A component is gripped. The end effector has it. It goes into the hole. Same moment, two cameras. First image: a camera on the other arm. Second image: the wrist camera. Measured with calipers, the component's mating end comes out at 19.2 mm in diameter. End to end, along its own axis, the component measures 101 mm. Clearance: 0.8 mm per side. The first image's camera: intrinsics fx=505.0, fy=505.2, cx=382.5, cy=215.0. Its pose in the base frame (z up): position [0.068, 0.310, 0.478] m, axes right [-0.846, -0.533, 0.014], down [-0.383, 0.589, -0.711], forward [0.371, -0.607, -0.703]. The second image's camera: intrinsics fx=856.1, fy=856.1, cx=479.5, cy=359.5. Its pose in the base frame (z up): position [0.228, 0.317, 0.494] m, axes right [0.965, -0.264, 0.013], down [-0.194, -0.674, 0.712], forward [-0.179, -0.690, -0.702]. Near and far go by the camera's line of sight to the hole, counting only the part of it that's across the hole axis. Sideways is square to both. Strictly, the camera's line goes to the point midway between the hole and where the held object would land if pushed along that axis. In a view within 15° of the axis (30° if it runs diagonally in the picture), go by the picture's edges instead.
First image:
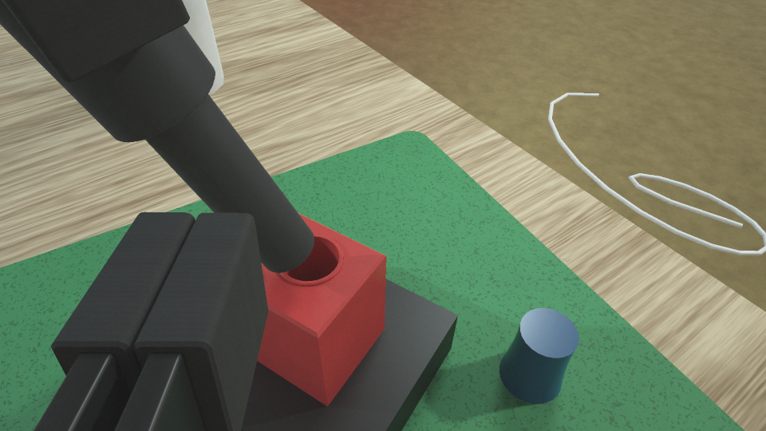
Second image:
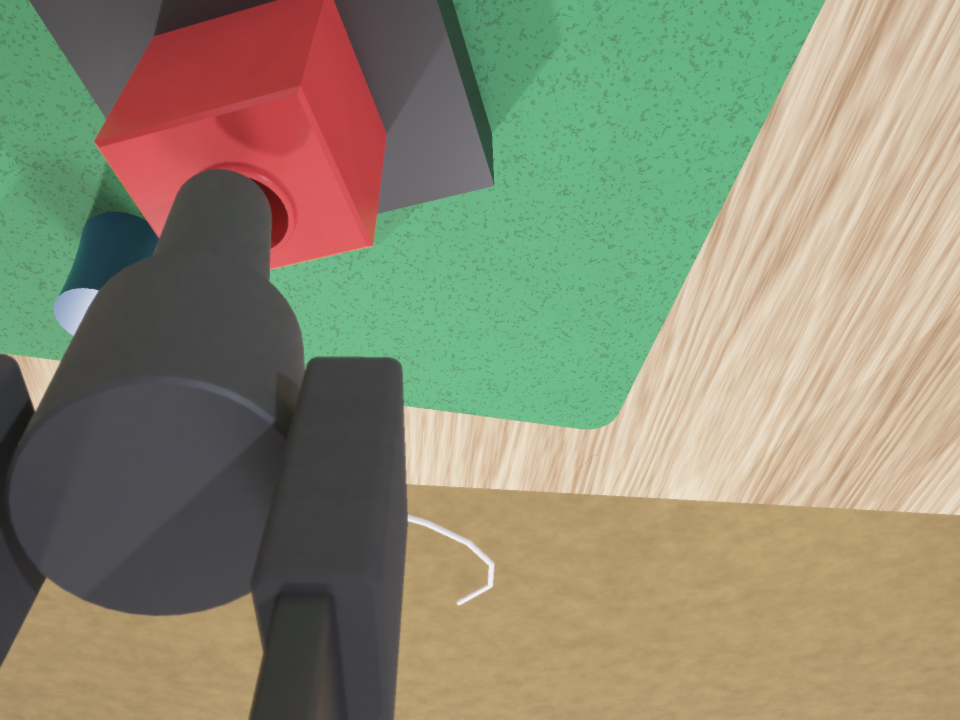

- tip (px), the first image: [291, 251]
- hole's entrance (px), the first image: [310, 257]
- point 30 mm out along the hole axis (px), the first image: [301, 195]
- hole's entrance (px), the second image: [239, 215]
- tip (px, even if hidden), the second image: [223, 213]
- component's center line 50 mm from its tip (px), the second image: [204, 308]
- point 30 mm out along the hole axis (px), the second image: [211, 308]
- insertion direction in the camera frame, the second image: [-0.01, -0.71, 0.70]
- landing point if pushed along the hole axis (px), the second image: [231, 188]
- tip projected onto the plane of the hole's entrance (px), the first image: [294, 268]

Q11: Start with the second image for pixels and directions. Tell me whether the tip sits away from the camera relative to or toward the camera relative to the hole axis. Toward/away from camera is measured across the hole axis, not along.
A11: toward

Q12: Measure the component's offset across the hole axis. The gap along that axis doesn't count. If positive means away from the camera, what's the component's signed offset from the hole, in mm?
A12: -6.3 mm

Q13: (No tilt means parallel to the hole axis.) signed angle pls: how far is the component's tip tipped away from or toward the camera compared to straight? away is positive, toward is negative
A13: +21°

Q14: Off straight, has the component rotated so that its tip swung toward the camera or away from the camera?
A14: Away from the camera

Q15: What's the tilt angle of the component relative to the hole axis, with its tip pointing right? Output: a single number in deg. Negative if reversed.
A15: -2

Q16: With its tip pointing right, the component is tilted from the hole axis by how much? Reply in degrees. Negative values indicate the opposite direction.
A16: -2

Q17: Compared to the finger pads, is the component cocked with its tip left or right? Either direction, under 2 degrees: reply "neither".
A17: left

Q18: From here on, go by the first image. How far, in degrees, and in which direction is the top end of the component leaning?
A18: 22° to the left

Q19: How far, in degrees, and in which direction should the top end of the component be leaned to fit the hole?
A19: 22° to the right
